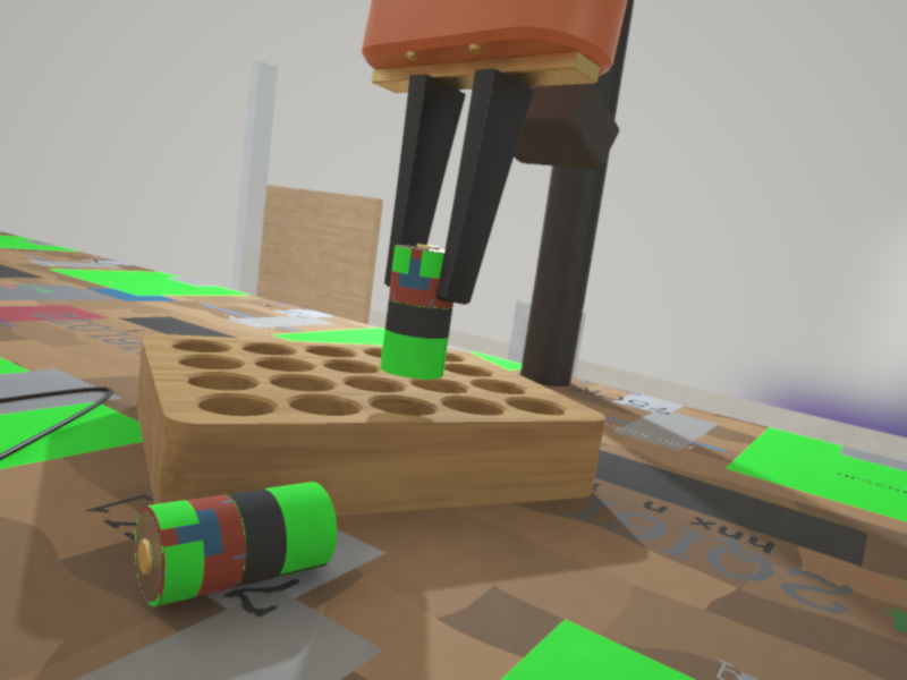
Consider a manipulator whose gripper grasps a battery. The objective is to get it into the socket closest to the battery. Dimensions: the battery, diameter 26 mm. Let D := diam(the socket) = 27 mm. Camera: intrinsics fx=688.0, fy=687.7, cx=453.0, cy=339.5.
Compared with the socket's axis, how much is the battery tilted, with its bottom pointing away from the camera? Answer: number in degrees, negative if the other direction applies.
0
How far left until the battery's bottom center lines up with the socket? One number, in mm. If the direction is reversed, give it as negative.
2
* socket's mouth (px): (403, 404)
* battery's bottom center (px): (411, 371)
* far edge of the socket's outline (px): (404, 396)
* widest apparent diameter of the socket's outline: 66 px
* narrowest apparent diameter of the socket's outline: 17 px
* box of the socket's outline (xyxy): [370, 395, 435, 414]
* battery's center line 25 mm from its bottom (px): (419, 311)
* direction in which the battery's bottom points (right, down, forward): [-0.14, 0.98, 0.16]
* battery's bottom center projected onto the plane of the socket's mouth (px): (407, 405)
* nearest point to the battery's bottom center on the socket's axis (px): (407, 371)
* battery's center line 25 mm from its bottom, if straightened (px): (419, 311)
